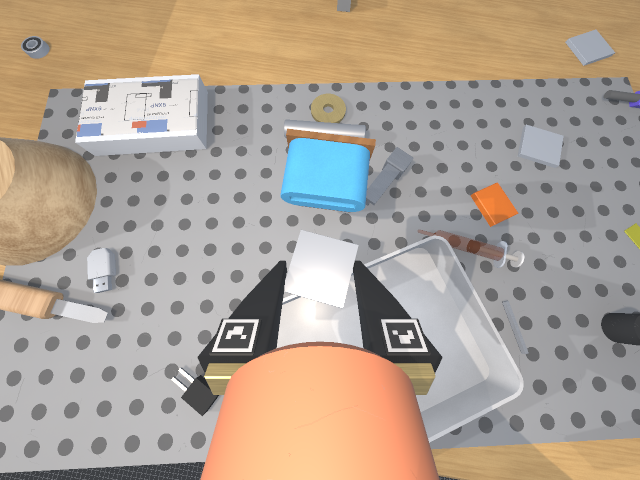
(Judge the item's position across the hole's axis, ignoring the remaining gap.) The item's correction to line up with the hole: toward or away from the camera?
Toward

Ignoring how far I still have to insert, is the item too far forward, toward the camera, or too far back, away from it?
It's too far back.

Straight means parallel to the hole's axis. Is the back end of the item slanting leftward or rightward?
It slants leftward.

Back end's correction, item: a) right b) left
a

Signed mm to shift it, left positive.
7 mm

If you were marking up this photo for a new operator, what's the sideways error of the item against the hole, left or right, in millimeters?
Right, 7 mm

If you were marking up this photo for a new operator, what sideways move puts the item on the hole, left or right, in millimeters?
Left, 7 mm
